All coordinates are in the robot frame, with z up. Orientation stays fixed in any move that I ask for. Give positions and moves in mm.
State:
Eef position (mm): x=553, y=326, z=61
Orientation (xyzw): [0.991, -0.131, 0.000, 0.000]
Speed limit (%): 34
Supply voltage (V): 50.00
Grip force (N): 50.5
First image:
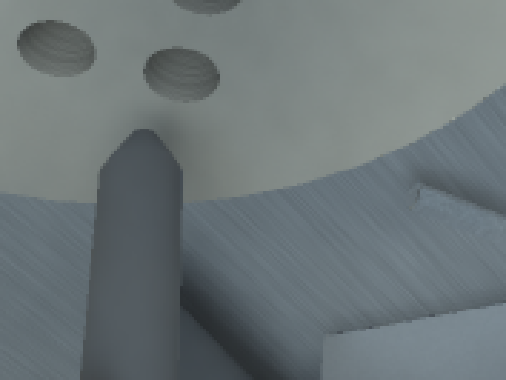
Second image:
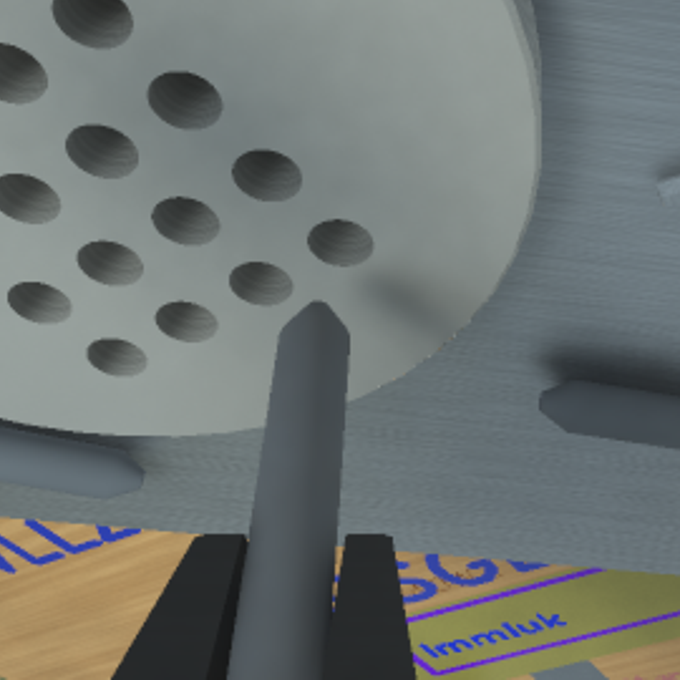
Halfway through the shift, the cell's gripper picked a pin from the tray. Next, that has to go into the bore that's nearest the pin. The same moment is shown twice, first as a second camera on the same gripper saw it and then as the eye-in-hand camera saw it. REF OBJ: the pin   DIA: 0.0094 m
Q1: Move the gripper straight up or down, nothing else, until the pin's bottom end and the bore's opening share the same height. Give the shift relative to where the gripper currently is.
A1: x=0, y=0, z=-10
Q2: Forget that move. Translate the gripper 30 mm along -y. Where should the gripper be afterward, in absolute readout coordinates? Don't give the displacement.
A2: x=553, y=296, z=61
